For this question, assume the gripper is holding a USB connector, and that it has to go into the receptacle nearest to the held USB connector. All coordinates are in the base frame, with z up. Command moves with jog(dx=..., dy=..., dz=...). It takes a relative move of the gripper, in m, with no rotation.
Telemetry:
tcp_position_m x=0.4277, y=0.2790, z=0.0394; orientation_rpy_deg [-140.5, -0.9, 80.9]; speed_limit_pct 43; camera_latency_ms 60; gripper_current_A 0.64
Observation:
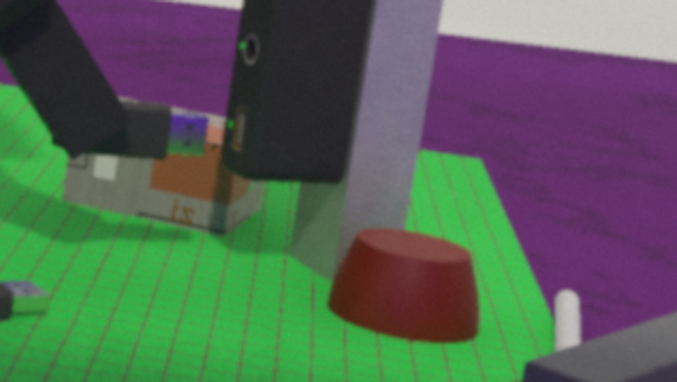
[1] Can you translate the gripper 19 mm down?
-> jog(dx=0.0000, dy=0.0000, dz=-0.0190)
